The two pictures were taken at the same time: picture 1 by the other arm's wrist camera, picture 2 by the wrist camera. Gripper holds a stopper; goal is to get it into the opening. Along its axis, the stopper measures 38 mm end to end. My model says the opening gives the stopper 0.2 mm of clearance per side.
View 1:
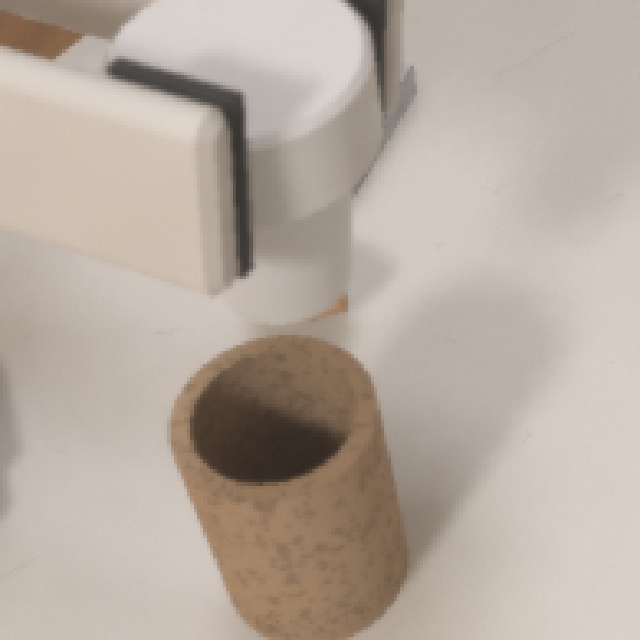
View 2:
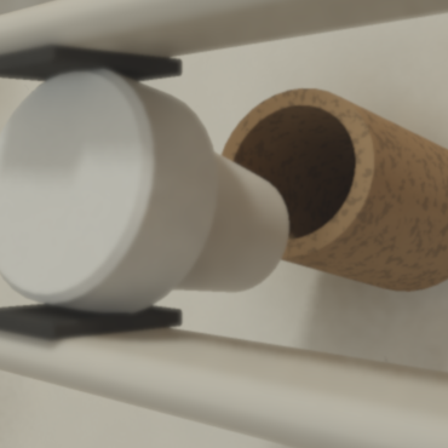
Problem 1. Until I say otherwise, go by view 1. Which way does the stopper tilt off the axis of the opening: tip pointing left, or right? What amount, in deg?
Left, 1 degree

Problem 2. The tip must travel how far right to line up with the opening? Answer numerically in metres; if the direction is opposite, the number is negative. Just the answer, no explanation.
-0.0066

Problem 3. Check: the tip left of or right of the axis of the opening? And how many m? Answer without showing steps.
Right, 0.0066 m

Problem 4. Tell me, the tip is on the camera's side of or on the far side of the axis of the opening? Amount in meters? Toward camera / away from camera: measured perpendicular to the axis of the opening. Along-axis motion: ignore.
Far side, 0.0112 m

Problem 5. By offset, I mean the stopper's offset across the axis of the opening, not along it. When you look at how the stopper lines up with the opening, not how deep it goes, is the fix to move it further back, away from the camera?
No

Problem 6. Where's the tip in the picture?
(284, 272)

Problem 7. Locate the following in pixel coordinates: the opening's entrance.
(273, 415)

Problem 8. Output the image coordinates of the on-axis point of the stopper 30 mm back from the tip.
(246, 103)

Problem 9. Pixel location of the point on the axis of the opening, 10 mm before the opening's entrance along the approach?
(259, 369)

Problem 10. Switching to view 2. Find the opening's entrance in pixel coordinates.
(289, 172)

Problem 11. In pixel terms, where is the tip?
(235, 232)

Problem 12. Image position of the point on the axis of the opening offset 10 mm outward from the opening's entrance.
(253, 158)

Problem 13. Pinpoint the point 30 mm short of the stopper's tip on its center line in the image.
(96, 193)

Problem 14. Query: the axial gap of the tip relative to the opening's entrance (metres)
0.0149 m

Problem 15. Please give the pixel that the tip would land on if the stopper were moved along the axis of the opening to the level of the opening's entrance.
(291, 249)

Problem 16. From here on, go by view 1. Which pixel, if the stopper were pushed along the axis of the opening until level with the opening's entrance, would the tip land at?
(303, 343)

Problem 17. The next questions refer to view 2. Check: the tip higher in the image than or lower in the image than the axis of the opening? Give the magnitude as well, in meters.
Lower, 0.0118 m

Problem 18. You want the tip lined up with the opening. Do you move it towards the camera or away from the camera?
Away

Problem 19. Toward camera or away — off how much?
5.4 mm toward the camera.
